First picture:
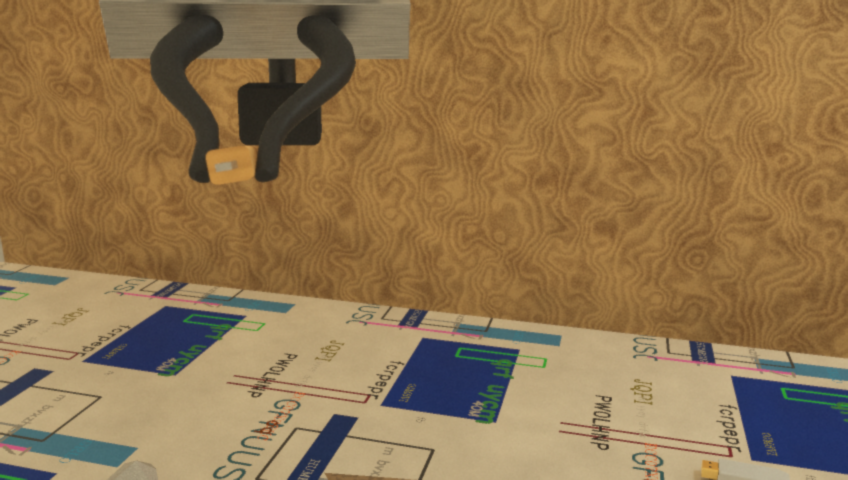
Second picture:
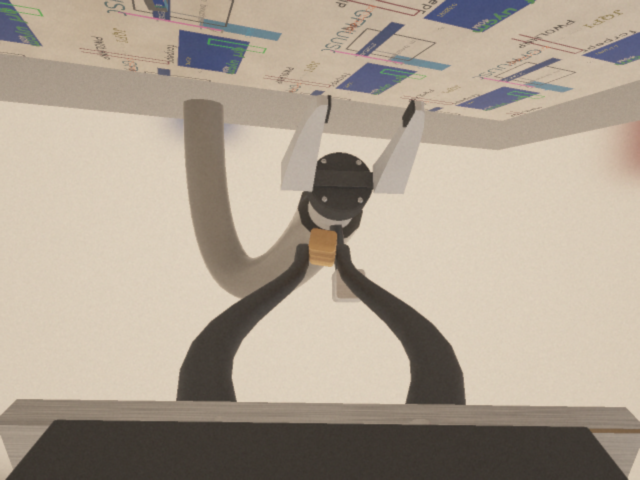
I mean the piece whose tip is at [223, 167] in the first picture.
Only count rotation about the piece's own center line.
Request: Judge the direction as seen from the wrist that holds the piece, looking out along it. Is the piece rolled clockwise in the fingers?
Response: Yes

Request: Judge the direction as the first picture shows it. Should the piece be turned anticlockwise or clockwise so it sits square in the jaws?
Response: Clockwise

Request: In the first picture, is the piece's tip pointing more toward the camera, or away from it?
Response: Toward
